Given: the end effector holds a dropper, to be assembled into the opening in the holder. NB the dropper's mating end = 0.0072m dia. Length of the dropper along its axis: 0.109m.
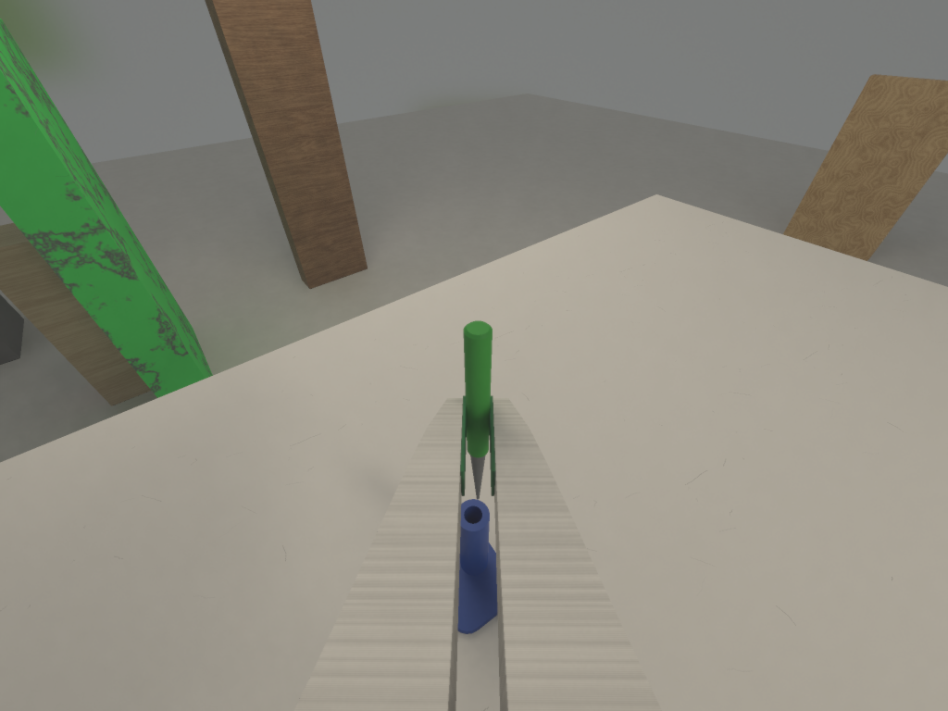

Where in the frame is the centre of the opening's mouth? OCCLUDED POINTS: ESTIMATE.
[473, 514]
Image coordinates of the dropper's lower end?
[477, 498]
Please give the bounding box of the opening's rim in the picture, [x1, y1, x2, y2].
[464, 506, 482, 523]
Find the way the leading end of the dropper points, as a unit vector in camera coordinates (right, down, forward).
[0.01, 0.74, 0.67]
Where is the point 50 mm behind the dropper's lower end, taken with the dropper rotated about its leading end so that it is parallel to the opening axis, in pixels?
[477, 438]
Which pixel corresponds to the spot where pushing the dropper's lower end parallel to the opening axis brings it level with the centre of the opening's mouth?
[477, 507]
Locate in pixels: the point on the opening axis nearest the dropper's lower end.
[473, 505]
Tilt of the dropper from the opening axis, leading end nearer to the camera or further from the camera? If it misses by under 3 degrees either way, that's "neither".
neither
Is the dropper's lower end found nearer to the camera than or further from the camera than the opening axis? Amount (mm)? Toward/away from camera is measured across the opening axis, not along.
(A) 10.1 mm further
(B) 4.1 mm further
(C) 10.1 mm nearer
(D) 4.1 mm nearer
B
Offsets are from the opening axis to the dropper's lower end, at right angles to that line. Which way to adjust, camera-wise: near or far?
Near.
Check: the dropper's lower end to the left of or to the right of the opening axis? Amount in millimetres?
Right, 2.5 mm
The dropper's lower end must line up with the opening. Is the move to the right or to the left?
Left
